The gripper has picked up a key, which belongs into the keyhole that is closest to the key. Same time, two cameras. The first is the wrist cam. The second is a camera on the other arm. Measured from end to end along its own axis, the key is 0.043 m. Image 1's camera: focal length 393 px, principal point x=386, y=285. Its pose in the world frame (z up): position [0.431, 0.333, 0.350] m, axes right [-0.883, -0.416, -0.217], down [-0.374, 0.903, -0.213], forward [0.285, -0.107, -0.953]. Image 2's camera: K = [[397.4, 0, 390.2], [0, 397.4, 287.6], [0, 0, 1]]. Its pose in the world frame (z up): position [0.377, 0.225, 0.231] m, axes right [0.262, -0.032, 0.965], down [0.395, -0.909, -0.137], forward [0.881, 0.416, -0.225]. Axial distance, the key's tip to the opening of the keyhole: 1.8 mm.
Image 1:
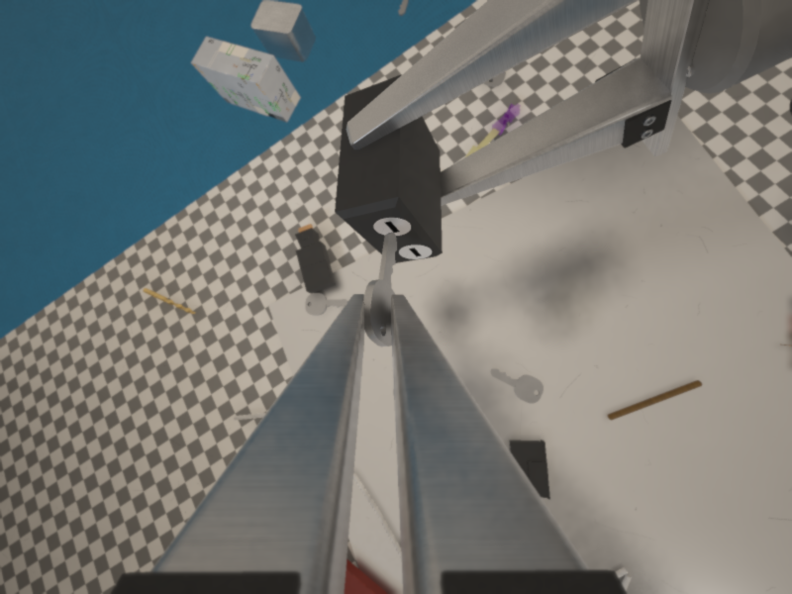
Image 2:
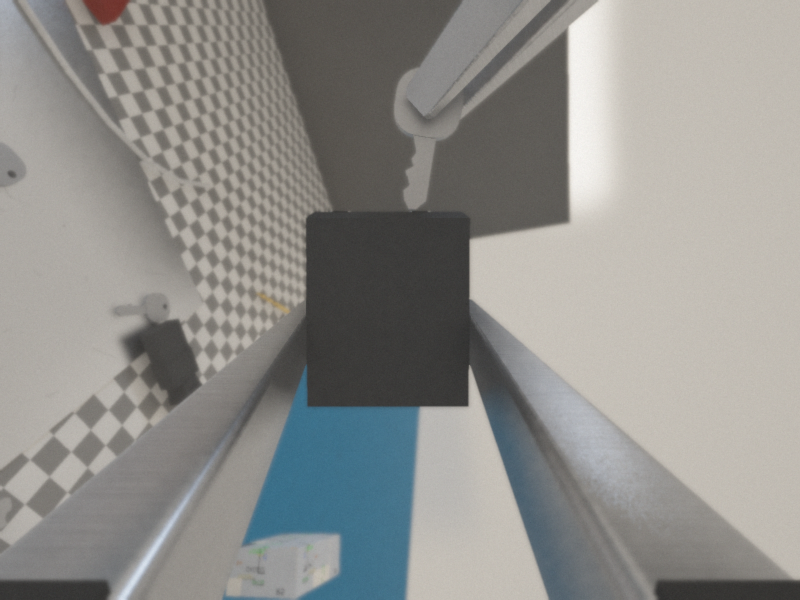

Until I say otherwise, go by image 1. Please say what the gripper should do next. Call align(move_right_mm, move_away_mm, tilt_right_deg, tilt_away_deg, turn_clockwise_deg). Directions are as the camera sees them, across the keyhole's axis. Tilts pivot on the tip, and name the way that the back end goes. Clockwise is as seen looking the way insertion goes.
align(-0.1, -2.2, 5, 8, 0)
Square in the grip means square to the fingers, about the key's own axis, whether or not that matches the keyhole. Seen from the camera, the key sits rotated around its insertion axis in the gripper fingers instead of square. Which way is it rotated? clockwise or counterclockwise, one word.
counterclockwise
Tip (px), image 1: x=392, y=234
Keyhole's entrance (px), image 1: x=392, y=227
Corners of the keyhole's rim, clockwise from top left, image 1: x=384, y=222, x=390, y=220, x=400, y=231, x=394, y=232
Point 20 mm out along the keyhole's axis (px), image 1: x=391, y=276
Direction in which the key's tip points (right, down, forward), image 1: [0.12, -0.87, 0.47]
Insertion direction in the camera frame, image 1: [0.03, -0.93, 0.35]
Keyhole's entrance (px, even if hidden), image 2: x=418, y=214
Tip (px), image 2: x=411, y=209
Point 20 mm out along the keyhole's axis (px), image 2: x=418, y=149
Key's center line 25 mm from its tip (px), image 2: x=424, y=129
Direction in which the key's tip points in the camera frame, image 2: [-0.16, 0.99, 0.01]
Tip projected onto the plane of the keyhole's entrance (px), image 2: x=411, y=215
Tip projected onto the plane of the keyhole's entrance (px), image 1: x=392, y=229
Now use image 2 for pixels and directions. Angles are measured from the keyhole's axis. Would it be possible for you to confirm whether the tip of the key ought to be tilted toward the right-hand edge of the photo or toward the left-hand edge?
It ought to be tilted toward the right-hand edge.
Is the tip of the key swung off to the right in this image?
No.
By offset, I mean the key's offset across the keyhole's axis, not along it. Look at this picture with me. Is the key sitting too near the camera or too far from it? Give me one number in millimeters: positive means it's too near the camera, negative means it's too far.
-0.7 mm
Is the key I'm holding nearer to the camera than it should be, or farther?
It's farther than it should be.
